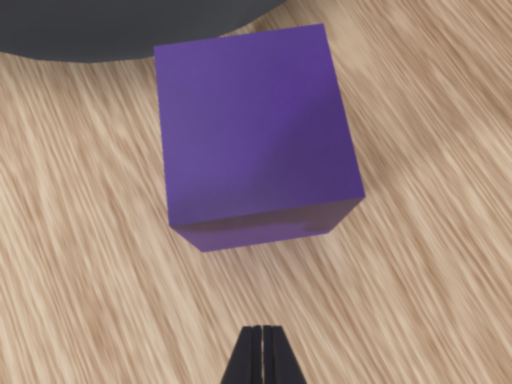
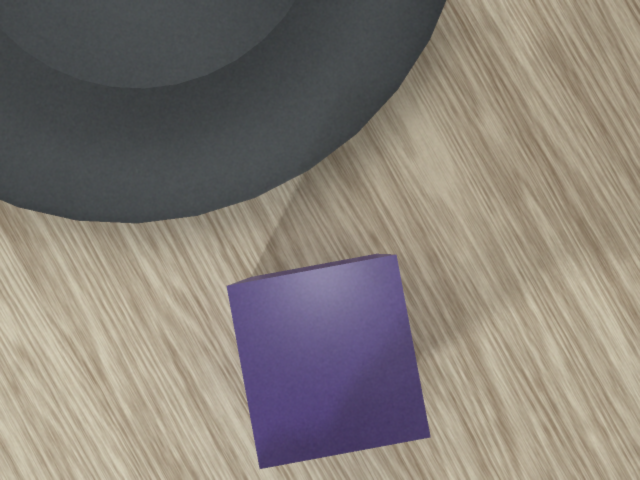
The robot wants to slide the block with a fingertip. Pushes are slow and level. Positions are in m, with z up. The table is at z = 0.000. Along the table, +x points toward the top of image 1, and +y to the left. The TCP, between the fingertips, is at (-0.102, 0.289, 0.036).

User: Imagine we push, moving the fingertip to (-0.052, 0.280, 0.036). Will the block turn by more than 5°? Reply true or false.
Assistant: true

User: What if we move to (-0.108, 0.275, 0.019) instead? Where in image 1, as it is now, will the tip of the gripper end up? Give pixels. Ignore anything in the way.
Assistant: (305, 353)

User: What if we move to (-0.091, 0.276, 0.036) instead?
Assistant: (308, 298)
